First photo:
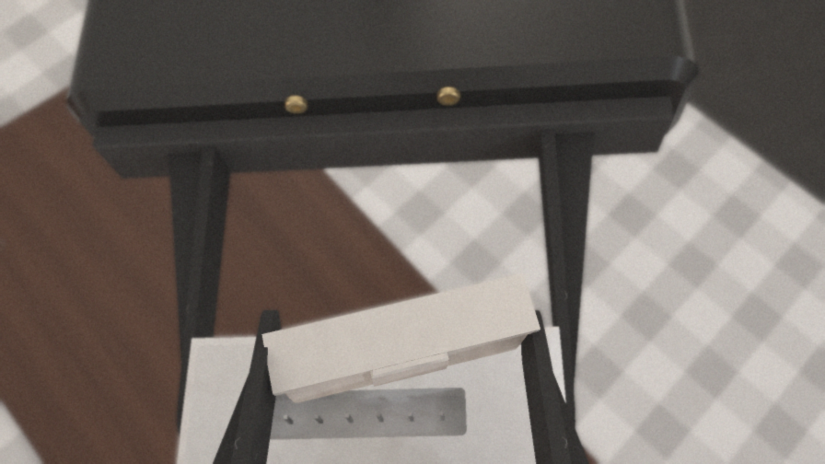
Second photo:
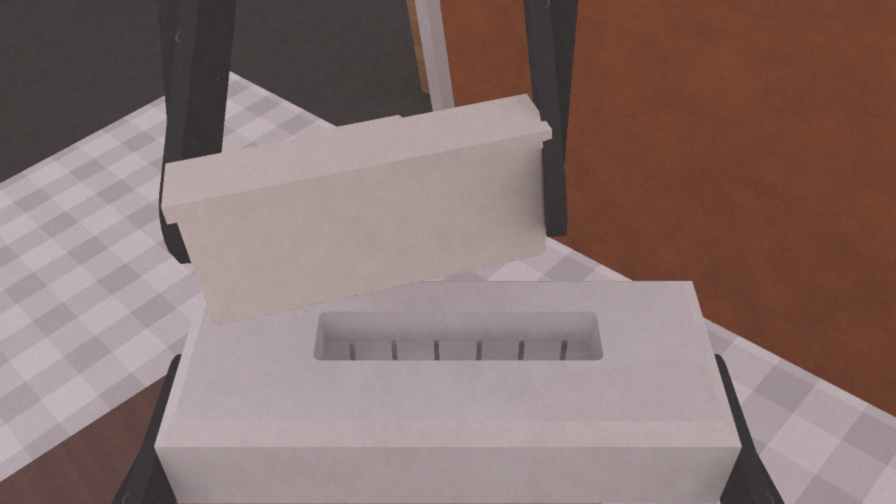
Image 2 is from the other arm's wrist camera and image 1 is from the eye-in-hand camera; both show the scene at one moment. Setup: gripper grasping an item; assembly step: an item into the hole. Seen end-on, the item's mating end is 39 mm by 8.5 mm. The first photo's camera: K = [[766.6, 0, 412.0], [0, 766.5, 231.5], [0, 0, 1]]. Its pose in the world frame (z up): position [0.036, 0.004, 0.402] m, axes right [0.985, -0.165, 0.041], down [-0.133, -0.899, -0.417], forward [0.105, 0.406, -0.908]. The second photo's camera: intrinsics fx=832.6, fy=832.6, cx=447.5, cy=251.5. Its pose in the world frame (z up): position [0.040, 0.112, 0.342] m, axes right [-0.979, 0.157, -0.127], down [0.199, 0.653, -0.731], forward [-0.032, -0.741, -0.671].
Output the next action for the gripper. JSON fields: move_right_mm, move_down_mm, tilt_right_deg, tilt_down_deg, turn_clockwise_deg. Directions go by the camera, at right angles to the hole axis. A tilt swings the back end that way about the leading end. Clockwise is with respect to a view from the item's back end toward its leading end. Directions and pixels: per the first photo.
{"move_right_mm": -9.5, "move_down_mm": 6.2, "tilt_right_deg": -6, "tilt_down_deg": -6, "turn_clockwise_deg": 13}
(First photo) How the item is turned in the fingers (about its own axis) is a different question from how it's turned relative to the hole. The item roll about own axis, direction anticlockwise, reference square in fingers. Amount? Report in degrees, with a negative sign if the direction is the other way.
14
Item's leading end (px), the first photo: [401, 351]
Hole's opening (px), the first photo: [361, 413]
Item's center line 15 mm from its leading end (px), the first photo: [401, 333]
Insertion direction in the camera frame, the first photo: [0.09, 0.43, 0.90]
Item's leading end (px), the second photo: [379, 269]
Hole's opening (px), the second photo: [458, 335]
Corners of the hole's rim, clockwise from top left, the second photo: [319, 311], [595, 311], [604, 360], [312, 360]
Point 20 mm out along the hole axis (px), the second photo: [459, 227]
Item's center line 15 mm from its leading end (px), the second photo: [358, 159]
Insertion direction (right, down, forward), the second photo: [0.00, 0.73, 0.69]
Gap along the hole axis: 18.9 mm
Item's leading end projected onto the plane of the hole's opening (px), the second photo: [387, 370]
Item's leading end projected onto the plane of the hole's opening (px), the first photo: [411, 380]
